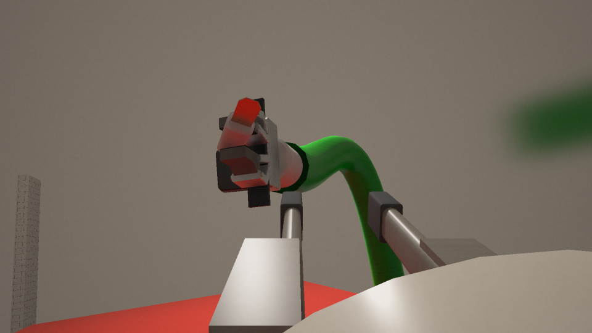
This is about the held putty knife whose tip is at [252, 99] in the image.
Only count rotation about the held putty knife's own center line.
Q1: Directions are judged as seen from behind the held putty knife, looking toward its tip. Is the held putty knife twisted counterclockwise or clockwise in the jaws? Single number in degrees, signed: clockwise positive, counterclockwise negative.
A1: -18
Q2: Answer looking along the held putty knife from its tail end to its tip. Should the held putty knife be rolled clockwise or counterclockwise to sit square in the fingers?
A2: clockwise
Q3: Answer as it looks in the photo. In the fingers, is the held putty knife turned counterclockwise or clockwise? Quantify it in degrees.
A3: clockwise, 18 deg
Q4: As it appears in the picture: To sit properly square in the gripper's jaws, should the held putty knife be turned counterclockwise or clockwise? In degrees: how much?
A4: counterclockwise, 18 deg
